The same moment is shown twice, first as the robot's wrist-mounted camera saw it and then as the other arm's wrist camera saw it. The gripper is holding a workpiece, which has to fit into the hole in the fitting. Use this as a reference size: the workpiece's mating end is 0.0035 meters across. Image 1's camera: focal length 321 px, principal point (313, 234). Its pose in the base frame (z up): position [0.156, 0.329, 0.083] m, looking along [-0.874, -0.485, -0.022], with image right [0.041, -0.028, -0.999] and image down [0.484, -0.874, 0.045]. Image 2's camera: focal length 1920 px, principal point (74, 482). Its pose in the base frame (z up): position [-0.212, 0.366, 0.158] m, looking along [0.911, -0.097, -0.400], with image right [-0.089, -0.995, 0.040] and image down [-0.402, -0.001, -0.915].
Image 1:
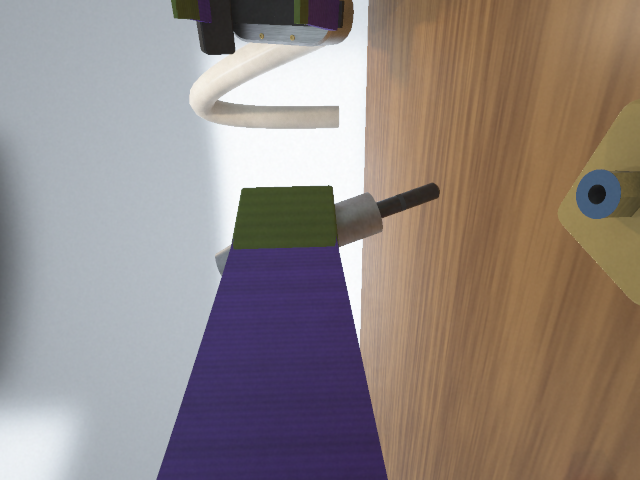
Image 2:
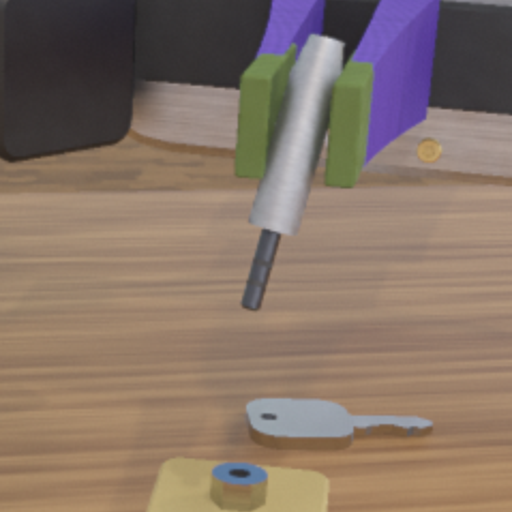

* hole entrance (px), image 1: (596, 194)
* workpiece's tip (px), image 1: (436, 189)
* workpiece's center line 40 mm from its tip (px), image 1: (251, 255)
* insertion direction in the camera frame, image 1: [1.00, -0.04, 0.02]
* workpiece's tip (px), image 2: (249, 309)
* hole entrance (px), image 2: (239, 473)
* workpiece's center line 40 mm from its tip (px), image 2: (316, 76)
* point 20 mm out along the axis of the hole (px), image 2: (248, 367)
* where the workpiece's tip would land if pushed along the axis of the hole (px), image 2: (235, 480)
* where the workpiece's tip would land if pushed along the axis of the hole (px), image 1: (587, 183)

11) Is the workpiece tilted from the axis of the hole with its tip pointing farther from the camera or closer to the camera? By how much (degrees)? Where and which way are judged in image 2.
closer, 13 degrees

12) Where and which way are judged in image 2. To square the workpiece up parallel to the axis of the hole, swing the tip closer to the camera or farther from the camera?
farther

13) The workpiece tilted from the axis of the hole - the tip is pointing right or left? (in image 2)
left

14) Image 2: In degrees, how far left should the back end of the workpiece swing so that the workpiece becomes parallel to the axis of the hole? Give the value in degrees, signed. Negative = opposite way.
11

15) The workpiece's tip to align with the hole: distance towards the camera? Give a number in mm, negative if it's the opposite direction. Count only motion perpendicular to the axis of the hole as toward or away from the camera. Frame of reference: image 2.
-3.2

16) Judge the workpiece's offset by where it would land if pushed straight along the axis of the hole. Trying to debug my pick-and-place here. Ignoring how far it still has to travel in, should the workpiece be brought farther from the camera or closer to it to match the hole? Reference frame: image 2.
Farther

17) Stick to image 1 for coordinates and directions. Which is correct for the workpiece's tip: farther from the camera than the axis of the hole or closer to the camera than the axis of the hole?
farther

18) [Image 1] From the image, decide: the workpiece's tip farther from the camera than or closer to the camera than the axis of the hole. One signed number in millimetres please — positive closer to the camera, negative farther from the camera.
-2.3
